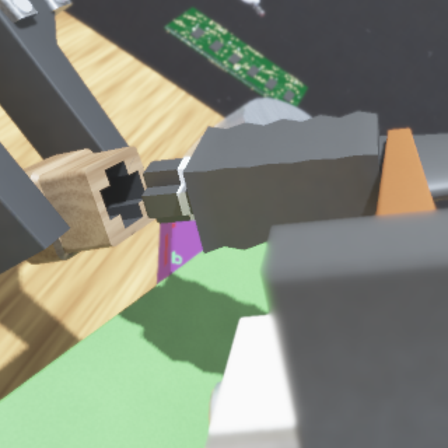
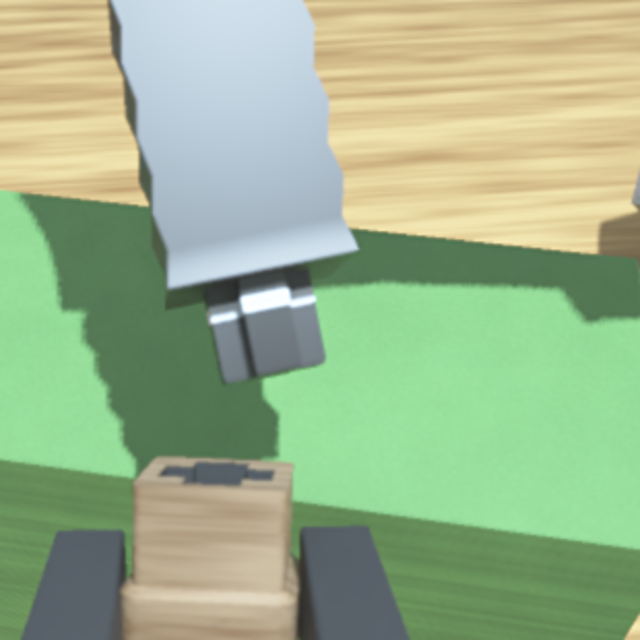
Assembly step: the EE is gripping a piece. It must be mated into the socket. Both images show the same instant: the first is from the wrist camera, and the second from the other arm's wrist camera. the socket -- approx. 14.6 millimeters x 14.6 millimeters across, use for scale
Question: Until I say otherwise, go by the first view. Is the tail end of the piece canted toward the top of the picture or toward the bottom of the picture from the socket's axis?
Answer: down

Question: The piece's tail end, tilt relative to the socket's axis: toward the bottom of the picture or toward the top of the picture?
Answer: down

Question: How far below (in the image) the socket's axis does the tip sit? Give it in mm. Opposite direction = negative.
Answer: 0.7

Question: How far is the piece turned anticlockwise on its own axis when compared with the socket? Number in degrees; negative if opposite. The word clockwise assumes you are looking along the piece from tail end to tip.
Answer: 11

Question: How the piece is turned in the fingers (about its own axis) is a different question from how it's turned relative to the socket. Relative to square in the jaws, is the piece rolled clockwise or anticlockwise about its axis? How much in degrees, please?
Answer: 1° anticlockwise

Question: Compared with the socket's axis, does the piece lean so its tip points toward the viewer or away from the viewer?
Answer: toward

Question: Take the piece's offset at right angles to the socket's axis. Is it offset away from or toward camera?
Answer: Toward

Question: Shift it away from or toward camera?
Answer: Away
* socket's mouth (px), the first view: [124, 194]
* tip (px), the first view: [153, 192]
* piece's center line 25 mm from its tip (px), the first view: [266, 181]
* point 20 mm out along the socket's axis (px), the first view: [197, 181]
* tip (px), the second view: [273, 374]
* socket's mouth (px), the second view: [217, 473]
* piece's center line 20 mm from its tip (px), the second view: [241, 215]
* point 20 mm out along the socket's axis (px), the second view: [220, 316]
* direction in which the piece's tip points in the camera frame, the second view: [0.20, 0.98, 0.05]
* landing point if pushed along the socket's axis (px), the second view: [270, 476]
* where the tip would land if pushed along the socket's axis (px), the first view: [104, 201]

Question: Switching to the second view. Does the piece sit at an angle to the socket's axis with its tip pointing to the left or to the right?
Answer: right
